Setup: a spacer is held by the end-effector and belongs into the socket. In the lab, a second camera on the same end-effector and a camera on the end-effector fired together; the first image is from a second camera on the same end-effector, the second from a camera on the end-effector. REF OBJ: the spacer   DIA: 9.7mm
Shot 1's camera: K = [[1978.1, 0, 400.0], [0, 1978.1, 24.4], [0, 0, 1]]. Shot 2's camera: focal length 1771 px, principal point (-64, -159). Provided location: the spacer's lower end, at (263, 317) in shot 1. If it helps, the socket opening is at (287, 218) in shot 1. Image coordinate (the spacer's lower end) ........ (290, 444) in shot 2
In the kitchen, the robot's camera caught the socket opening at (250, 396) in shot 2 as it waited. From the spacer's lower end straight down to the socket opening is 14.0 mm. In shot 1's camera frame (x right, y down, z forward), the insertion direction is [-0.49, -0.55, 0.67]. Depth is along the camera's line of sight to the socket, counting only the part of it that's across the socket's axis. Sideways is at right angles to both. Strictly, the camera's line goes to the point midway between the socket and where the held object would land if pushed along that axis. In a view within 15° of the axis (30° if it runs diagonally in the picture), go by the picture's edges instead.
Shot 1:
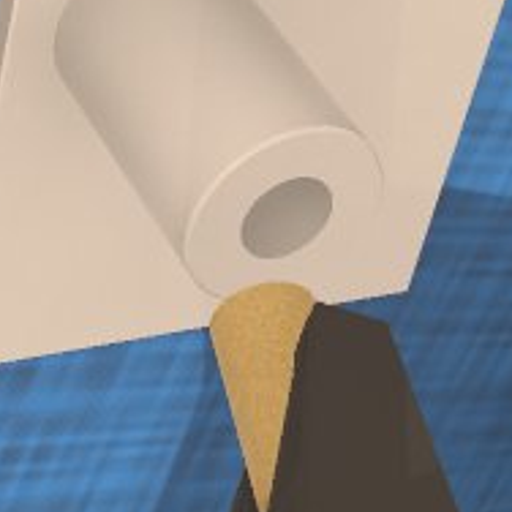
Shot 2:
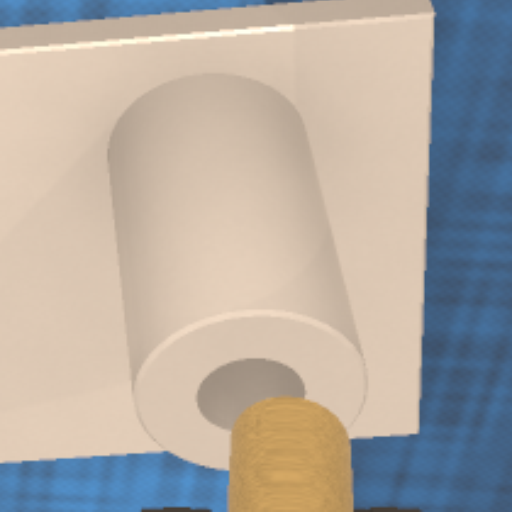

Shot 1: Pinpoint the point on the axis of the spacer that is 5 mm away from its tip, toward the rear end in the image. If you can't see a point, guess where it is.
(276, 361)
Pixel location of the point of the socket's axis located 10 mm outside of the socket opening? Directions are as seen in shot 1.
(335, 284)
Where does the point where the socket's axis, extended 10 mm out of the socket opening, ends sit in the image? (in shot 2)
(267, 486)
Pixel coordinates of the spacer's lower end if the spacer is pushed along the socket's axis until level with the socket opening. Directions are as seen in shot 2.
(265, 316)
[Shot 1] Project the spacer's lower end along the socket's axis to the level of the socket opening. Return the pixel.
(196, 219)
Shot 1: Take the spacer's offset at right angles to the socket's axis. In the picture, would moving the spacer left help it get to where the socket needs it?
No
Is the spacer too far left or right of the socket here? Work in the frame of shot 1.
left
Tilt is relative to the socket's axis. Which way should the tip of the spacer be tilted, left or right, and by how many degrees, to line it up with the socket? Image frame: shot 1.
Left, 14 degrees
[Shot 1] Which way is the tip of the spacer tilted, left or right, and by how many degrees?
Right, 14 degrees
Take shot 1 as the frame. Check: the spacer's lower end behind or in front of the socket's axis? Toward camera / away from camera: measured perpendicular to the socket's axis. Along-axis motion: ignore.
In front
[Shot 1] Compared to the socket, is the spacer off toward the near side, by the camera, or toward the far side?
Toward the near side, 7 mm.
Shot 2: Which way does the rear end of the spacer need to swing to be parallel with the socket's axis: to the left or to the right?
Right
